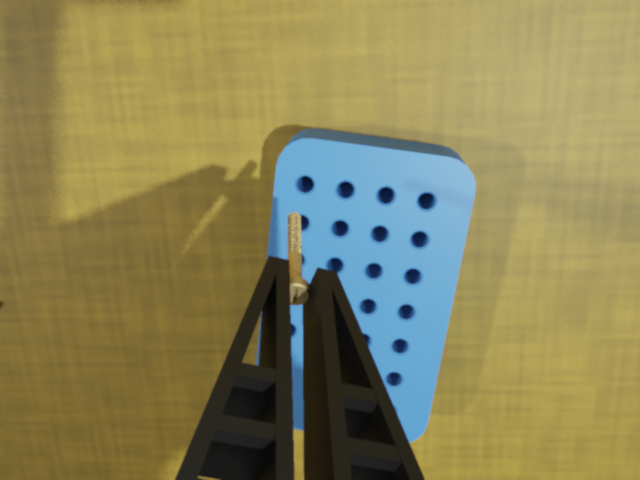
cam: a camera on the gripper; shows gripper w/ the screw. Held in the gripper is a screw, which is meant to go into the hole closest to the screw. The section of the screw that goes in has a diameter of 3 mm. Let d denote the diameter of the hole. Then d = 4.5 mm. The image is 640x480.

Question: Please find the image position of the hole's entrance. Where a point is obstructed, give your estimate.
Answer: x=305, y=184
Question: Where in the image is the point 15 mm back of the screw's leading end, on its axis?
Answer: x=294, y=261
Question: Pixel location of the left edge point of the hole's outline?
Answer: x=296, y=184
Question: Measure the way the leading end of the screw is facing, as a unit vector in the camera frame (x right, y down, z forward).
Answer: [-0.04, -0.62, 0.79]
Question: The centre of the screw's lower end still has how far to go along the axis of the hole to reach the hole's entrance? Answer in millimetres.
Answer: Hard to tell when looking along the axis: roughly 19 to 37 mm. A side view would settle it.
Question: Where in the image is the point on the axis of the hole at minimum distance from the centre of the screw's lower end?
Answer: x=293, y=214
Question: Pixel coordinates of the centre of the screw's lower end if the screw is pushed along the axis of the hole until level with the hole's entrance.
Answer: x=306, y=187
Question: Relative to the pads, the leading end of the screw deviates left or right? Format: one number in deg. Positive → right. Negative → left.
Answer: 0
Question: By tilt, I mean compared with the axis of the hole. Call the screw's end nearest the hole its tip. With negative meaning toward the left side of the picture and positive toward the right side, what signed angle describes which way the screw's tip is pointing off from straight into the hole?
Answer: -6°
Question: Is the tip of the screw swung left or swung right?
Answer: It's swung left.
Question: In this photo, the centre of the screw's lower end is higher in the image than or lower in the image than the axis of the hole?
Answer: lower
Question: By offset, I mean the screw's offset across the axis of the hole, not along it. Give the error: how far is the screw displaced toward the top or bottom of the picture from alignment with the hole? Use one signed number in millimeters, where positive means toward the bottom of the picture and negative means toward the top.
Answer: +0.7 mm
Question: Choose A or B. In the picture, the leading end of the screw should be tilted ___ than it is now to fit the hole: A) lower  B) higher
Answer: A
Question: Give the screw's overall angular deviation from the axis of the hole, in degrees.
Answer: 21
